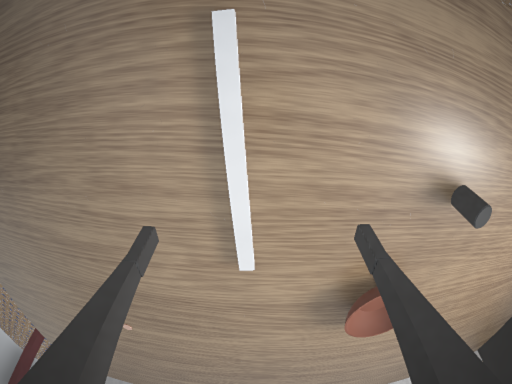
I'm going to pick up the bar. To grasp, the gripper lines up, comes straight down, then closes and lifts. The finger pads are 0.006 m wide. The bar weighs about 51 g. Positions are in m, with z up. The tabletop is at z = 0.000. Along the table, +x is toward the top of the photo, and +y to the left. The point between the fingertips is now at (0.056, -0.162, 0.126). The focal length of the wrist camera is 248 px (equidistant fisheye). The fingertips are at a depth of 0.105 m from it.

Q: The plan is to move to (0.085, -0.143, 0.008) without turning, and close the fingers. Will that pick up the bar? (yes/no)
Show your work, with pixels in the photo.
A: Open fingertips: (179, 115) and (286, 112)
Their height above the table: 0.008 m
Way in: clear.
The fingers overlap it by 0.005 m from their tips.
Width at the pads: 0.016 m
Once gripped, the pads press on it head-on.
Weight: about 51 g
Center of mass: (236, 162), 0.045 m horizontally from the middle of where it's gripped
The pads can hold that.
Answer: yes

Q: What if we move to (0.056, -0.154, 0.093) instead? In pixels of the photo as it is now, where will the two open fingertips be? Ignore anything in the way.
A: (164, 196) and (322, 195)

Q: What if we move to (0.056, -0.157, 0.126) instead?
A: (148, 233) and (346, 232)
